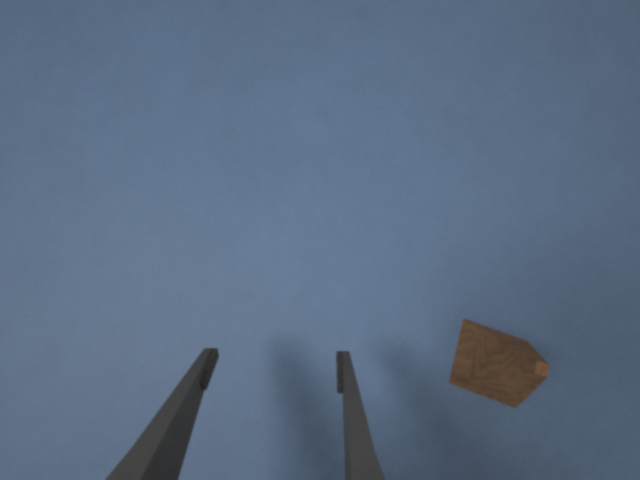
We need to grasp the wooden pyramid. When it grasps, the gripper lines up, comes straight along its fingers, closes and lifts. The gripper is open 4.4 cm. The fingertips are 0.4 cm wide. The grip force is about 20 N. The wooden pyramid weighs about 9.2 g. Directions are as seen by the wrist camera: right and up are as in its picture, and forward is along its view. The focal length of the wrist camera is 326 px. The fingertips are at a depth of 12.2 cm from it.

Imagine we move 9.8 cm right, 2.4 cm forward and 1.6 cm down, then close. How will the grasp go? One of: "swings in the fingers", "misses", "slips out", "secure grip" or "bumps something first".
secure grip
